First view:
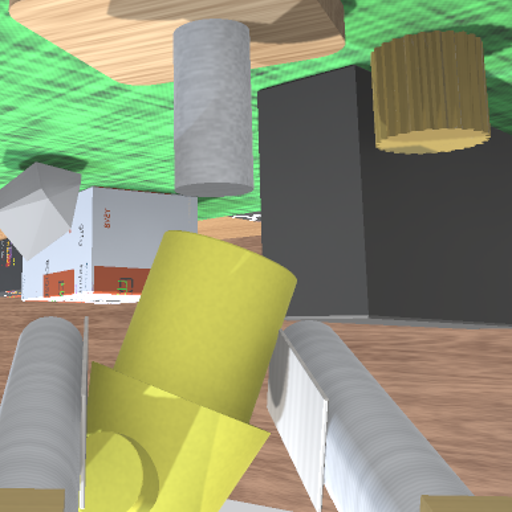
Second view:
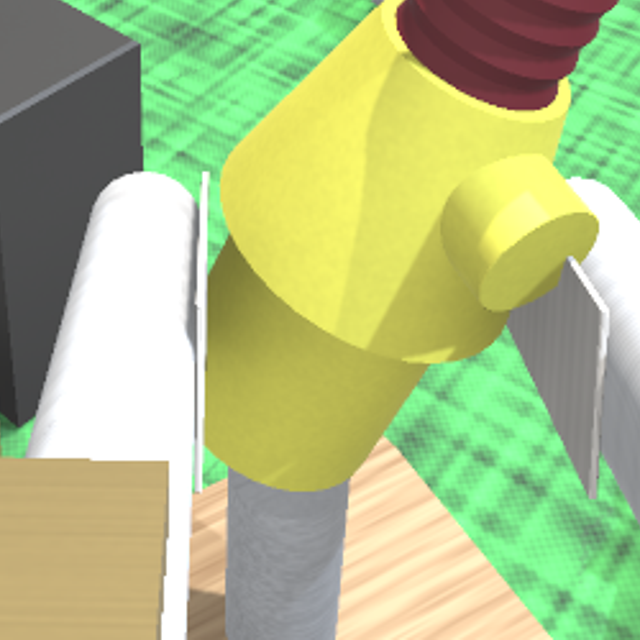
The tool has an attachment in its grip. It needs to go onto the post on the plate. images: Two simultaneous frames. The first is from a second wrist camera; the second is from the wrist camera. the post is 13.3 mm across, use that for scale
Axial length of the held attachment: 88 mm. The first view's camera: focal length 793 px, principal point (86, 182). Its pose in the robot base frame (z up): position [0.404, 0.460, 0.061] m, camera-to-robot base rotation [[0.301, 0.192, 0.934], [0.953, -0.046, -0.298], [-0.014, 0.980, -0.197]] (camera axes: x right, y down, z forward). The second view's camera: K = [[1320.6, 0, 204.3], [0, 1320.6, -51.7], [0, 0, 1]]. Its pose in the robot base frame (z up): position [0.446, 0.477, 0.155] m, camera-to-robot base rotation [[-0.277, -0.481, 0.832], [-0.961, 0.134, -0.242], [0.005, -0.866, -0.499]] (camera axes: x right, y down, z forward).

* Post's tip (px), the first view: (213, 190)
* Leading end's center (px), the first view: (229, 256)
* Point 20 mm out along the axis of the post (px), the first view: (215, 309)
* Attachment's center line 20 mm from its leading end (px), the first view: (188, 371)
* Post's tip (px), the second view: (289, 465)
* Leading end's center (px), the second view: (270, 394)
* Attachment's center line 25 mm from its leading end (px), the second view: (370, 227)
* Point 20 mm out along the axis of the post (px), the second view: (296, 332)
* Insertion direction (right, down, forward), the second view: [0.00, 0.87, 0.50]
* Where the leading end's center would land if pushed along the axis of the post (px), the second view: (267, 466)
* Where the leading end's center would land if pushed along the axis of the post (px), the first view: (228, 190)
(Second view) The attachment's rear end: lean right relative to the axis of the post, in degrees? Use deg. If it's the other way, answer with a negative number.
21
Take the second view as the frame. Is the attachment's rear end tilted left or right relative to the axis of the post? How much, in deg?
21° right
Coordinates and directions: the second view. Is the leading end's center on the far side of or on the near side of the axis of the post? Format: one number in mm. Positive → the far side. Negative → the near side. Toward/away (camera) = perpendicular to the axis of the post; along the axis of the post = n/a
-0.4
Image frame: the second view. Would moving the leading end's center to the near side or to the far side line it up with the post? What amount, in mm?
0.4 mm to the far side
